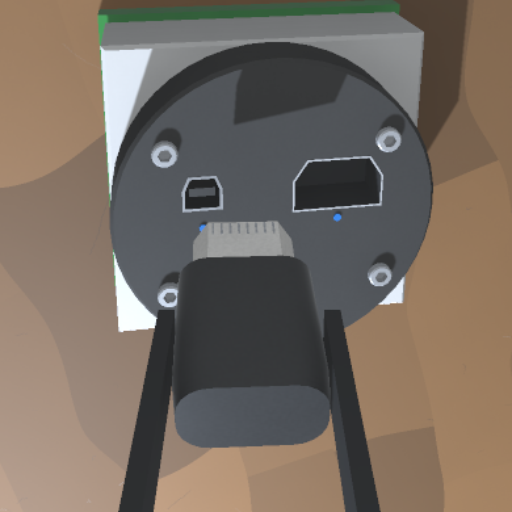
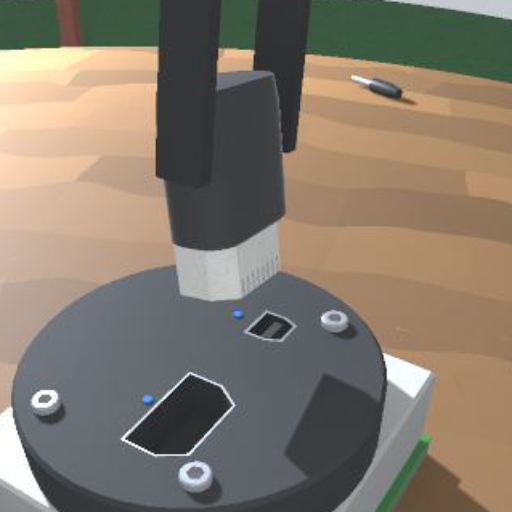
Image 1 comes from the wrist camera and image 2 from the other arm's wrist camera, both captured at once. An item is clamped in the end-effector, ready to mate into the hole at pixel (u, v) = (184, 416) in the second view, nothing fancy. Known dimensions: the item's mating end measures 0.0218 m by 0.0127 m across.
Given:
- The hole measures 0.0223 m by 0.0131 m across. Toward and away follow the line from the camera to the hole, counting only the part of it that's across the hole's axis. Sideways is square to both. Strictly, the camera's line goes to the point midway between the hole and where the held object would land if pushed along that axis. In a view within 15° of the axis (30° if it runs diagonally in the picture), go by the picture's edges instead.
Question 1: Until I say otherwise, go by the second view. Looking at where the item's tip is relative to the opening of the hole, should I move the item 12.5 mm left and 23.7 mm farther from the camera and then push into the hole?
No. That move goes the wrong way. Tilt the item's back end 3° right and 9° closer to the camera, pivoting on its tip. Move the item 12.5 mm left and 23.7 mm closer to the camera. Then slide it straight in.
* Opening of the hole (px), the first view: (338, 183)
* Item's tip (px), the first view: (242, 244)
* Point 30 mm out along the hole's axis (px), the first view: (378, 253)
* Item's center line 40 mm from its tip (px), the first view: (252, 405)
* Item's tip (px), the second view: (236, 279)
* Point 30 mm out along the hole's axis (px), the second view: (170, 292)
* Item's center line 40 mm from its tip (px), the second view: (217, 91)
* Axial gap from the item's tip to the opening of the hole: 15.9 mm
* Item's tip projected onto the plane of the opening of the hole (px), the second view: (238, 338)
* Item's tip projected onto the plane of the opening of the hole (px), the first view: (233, 207)
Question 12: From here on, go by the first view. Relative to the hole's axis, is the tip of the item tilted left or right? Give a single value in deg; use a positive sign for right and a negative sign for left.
+8
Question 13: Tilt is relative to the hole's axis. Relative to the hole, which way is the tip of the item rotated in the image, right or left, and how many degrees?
Right, 8 degrees
